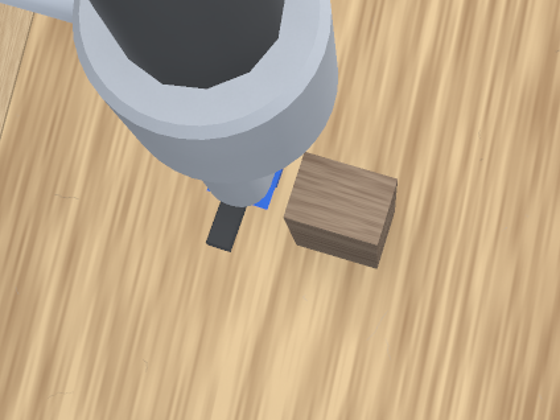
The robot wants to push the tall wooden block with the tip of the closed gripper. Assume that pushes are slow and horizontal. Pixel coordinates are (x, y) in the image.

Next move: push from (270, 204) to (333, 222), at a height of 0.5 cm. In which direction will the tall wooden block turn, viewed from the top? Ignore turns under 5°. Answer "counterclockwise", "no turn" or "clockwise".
no turn

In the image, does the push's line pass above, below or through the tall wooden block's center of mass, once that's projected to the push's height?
Through it

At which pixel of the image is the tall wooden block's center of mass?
(343, 214)

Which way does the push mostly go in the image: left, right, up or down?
right
